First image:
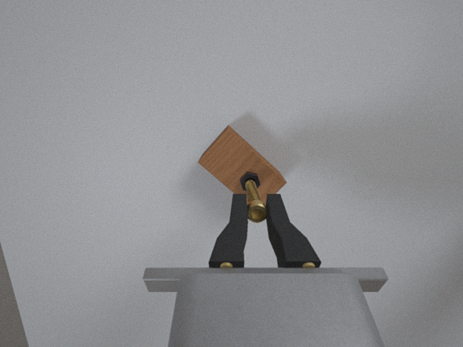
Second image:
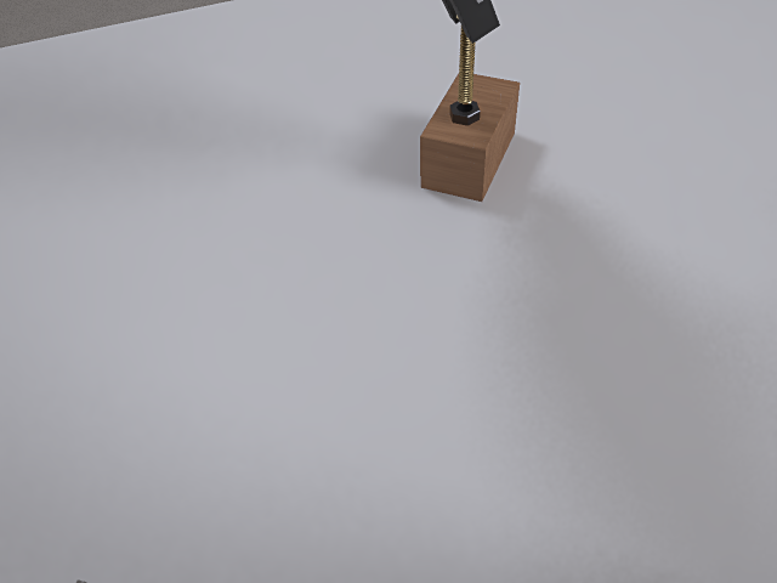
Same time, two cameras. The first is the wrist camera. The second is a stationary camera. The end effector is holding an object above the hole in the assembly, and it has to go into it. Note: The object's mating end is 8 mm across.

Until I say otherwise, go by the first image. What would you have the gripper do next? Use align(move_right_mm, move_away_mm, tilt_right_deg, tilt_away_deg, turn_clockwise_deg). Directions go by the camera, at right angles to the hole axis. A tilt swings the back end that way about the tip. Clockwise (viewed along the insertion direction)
align(0.3, 0.2, 0, 0, 0)
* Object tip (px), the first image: (250, 184)
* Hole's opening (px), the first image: (250, 183)
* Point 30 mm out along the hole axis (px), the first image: (253, 196)
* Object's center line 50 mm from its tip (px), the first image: (256, 210)
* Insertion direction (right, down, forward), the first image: [0.00, -0.27, 0.96]
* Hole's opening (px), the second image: (464, 107)
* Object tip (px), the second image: (465, 100)
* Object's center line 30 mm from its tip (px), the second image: (467, 49)
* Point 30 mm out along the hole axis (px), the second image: (467, 57)
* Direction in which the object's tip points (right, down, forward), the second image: [0.04, 0.66, 0.75]
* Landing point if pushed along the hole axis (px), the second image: (464, 107)
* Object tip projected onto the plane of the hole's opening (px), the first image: (249, 182)
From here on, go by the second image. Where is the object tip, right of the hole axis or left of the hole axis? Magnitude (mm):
0.0 mm
